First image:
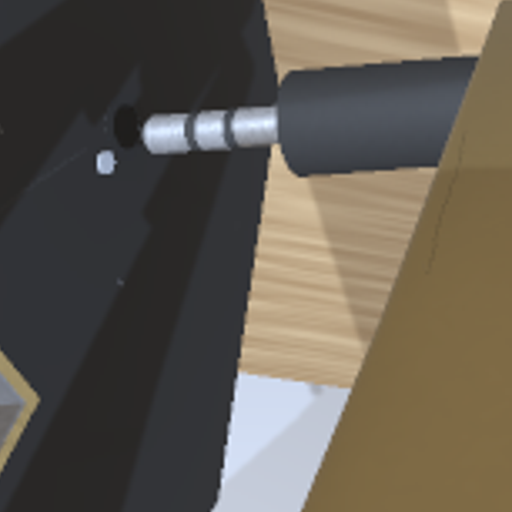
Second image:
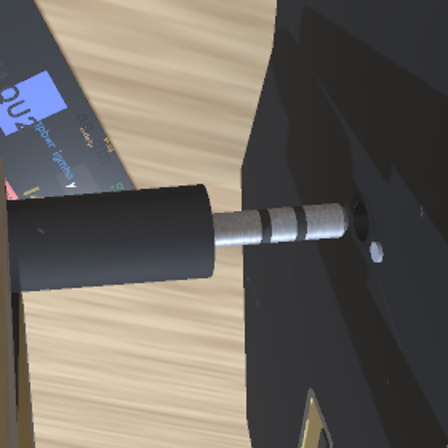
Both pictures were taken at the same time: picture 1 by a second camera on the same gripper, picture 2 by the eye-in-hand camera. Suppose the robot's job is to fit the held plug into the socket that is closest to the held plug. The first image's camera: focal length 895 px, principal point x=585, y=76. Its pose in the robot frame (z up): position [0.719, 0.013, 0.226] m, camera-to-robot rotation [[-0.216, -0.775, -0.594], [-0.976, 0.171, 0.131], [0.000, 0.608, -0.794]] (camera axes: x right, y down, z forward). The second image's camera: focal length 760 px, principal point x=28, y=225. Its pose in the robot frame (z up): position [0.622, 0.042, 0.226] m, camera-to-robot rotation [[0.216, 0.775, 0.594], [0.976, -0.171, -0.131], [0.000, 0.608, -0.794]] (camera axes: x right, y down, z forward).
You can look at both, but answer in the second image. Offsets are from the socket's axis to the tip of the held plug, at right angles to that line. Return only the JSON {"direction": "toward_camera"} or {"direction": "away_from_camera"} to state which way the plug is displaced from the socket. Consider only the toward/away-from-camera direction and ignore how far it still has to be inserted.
{"direction": "toward_camera"}

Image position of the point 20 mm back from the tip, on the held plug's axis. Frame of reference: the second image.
x=147, y=235

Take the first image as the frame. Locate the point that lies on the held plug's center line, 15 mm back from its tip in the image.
x=308, y=122

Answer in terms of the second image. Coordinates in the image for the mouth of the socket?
x=361, y=221

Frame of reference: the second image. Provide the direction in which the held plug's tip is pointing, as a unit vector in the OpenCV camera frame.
[0.99, -0.08, -0.06]

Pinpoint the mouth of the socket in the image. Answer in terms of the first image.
x=126, y=126

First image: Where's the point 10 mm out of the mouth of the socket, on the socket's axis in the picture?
x=231, y=118

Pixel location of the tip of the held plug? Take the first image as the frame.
x=149, y=135

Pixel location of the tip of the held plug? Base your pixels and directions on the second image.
x=343, y=219

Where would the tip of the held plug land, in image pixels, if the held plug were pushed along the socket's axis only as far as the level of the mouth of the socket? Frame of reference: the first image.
x=127, y=137

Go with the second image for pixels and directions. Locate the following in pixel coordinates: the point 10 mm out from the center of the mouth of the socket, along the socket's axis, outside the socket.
x=263, y=229

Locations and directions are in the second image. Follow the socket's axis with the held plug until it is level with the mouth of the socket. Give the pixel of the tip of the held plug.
x=364, y=218

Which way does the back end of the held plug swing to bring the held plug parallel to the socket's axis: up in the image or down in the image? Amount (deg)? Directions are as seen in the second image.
0 deg

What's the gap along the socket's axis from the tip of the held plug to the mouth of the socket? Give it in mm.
2.1 mm

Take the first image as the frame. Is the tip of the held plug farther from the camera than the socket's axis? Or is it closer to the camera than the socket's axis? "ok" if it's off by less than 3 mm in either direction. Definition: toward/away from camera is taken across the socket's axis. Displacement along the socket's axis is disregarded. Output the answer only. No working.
ok

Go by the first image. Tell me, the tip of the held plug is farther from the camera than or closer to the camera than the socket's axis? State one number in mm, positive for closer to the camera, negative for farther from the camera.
-0.1
